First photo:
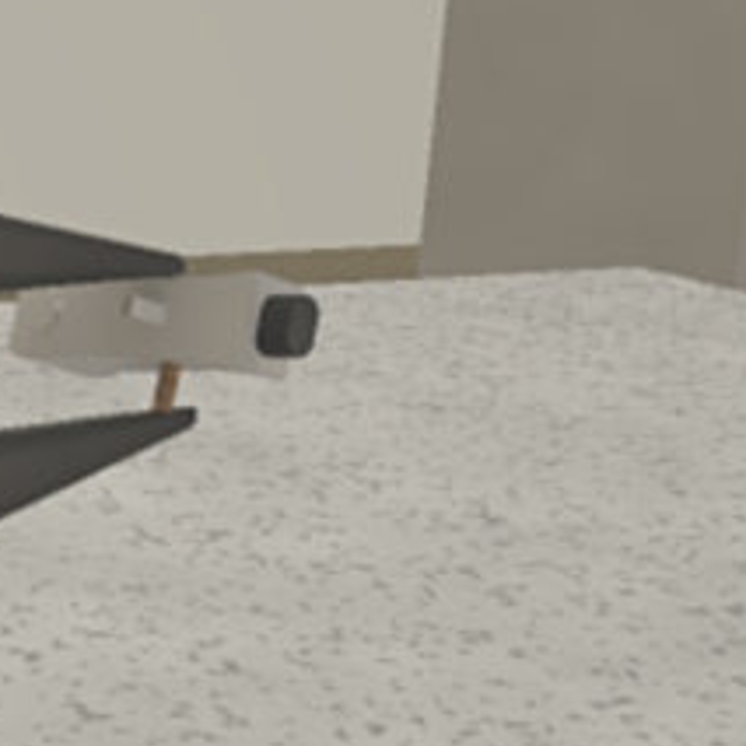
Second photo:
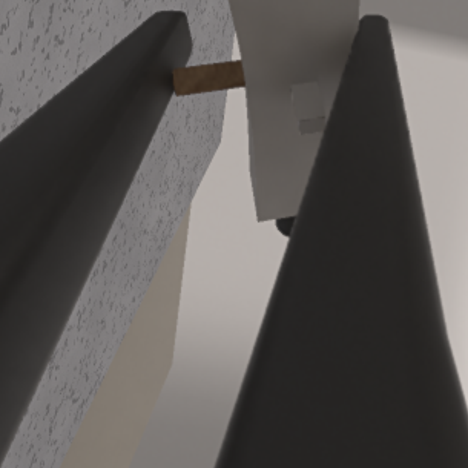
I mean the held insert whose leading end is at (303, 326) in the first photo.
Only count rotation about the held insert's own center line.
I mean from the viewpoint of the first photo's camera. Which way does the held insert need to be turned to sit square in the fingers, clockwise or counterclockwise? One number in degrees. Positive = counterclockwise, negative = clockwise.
19
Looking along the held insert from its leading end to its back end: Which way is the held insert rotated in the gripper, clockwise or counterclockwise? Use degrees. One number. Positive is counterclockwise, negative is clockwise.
-19
